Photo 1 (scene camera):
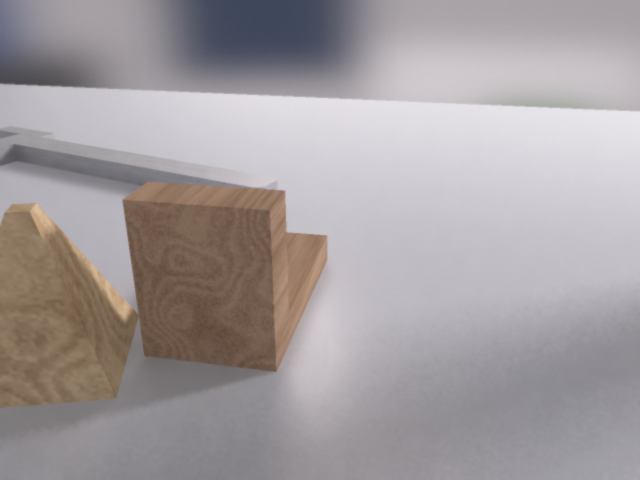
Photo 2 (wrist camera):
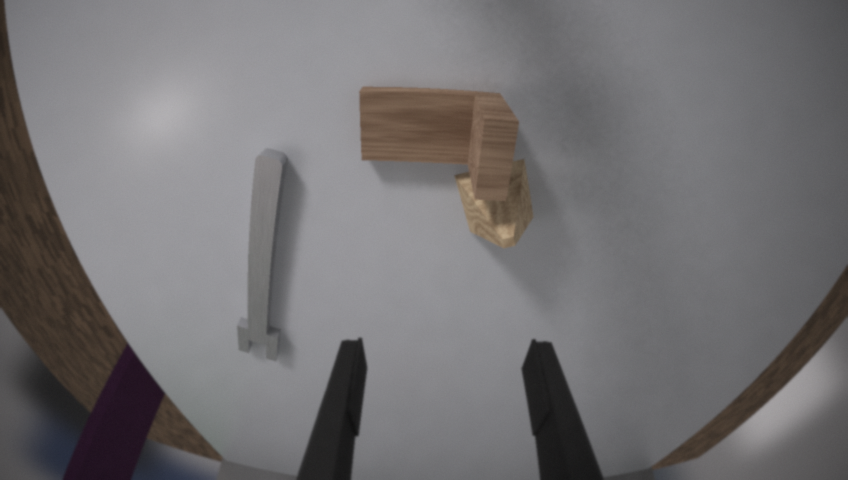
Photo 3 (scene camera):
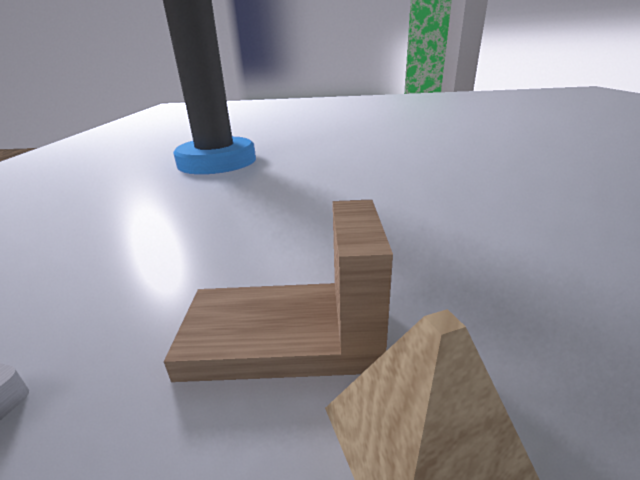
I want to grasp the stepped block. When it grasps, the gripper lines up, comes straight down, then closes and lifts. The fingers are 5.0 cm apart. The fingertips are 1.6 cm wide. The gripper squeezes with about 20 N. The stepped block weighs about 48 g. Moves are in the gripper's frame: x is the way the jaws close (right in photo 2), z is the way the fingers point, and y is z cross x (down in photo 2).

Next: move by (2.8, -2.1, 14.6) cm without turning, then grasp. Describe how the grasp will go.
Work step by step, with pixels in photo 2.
Open fingertips: (444, 122) and (526, 126)
Their height above the table: 1.4 cm
Way in: clear.
The fingers overlap it by 4.1 cm from their tips.
Width at the pads: 1.7 cm
Once gripped, the pads press on it head-on.
Weight: about 48 g
Center of mass: (454, 133), 2.0 cm horizontally from the middle of where it's gripped
The pads can hold that.
Answer: It's held firmly, and lifts cleanly.

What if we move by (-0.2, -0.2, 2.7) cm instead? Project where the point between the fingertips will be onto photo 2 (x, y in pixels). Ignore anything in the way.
(438, 288)

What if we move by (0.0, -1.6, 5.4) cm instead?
(444, 213)

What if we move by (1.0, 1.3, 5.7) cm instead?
(463, 266)

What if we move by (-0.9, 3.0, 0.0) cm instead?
(416, 401)

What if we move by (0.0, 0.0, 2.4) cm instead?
(444, 299)

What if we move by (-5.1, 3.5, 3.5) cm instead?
(326, 331)

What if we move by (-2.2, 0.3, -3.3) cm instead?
(364, 456)
